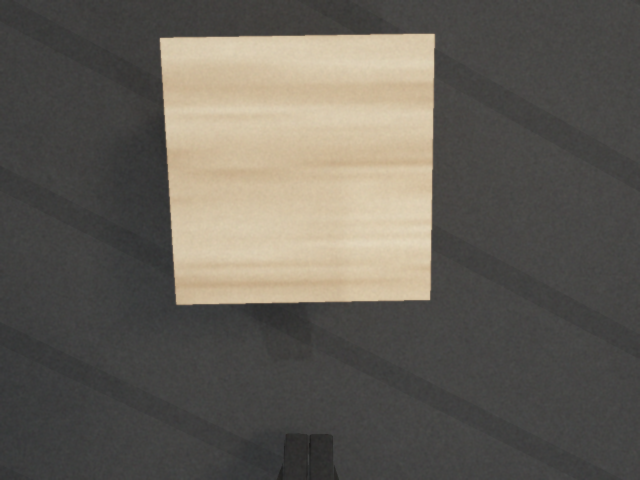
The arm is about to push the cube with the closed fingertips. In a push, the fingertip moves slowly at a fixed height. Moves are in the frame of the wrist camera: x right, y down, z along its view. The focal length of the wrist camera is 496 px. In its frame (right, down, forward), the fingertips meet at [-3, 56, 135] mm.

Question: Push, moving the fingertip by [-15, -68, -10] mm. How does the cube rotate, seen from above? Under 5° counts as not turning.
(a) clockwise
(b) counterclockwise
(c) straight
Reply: a

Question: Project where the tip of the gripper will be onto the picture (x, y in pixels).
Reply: [249, 192]

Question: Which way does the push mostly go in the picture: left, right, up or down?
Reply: up
